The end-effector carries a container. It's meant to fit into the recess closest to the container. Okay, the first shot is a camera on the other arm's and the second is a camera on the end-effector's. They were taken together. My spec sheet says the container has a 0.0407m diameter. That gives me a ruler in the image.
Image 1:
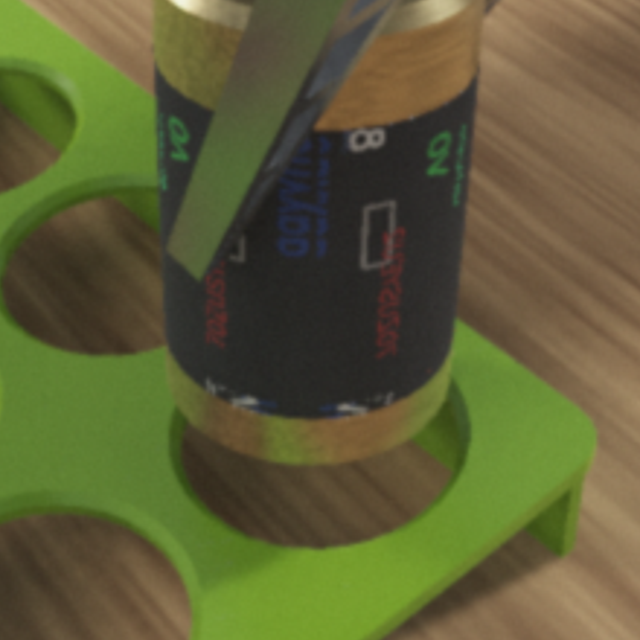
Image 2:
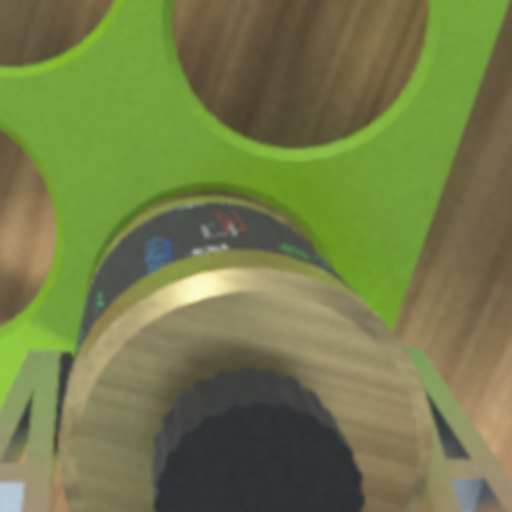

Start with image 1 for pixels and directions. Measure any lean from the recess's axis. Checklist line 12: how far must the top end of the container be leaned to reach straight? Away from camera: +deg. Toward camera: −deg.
-7°
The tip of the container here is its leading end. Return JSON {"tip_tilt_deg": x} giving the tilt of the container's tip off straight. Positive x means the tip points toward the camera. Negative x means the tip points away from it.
{"tip_tilt_deg": 7}
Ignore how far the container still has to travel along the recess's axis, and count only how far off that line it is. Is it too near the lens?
No
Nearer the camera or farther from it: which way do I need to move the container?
Nearer the camera.
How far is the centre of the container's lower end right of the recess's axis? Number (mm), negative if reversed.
-1.2
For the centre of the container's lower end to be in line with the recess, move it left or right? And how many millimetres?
1.2 mm right
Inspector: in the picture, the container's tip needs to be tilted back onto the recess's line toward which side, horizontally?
Right
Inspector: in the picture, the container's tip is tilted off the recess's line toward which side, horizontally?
Left
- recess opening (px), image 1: [319, 428]
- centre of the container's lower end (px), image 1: [307, 377]
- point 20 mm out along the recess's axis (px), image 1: [313, 336]
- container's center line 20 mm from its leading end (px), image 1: [310, 266]
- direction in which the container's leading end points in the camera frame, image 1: [-0.01, 0.84, 0.55]
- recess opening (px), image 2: [211, 310]
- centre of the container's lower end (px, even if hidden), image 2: [207, 316]
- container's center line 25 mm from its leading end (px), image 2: [218, 355]
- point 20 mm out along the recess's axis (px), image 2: [202, 339]
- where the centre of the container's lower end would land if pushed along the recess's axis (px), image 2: [212, 302]
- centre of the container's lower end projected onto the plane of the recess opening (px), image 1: [310, 424]
